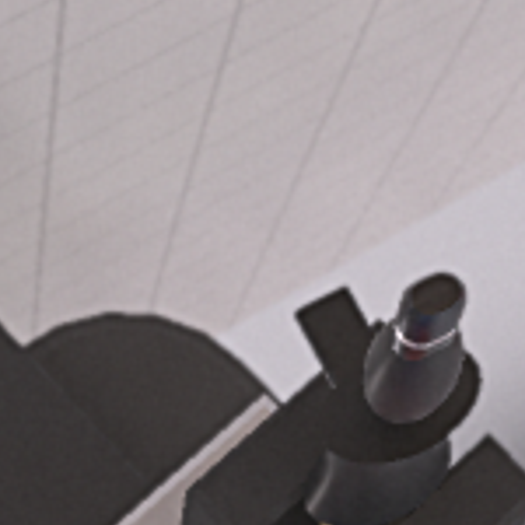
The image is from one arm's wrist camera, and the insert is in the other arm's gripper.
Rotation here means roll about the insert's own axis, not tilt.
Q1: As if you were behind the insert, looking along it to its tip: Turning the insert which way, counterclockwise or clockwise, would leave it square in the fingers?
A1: Clockwise
